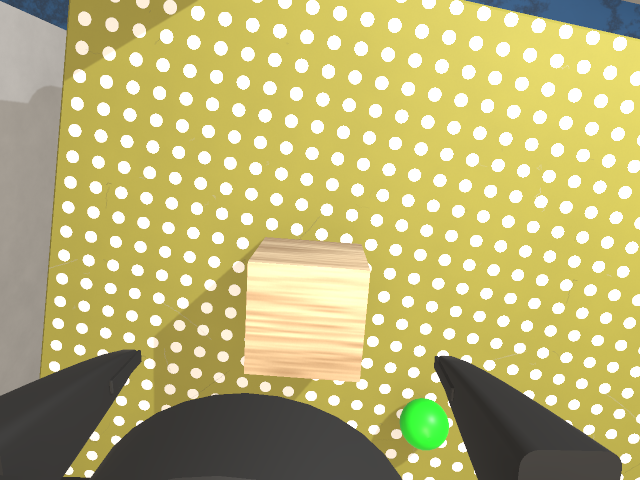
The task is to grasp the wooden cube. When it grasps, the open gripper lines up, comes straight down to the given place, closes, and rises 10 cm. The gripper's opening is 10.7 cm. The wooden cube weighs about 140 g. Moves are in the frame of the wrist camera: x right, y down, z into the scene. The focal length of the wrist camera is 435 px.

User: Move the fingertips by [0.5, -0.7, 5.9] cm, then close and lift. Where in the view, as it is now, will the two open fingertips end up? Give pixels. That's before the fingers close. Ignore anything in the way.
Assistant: [199, 310] and [413, 314]

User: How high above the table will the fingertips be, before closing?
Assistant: 6.5 cm

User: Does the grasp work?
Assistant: No

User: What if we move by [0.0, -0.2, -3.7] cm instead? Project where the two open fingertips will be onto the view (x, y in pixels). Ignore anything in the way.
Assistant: [88, 382] and [468, 390]
